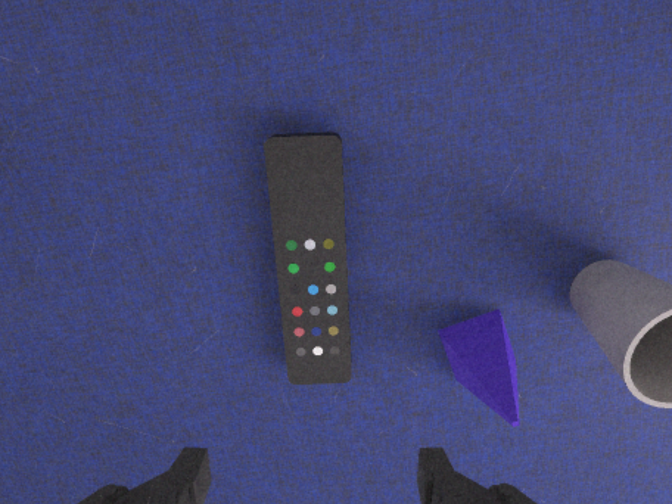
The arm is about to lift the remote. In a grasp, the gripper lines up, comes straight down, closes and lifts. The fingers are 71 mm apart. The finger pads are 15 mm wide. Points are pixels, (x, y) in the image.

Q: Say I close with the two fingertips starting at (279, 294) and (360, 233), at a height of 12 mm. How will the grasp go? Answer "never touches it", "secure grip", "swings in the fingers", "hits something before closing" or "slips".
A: hits something before closing
